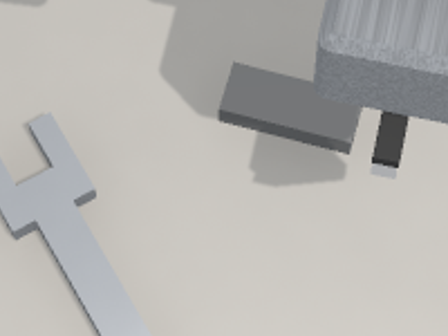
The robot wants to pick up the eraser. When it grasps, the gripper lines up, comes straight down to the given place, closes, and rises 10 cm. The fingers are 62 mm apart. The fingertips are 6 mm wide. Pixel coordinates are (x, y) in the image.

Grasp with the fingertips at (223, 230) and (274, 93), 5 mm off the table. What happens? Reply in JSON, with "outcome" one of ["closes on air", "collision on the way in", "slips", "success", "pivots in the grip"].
{"outcome": "collision on the way in"}
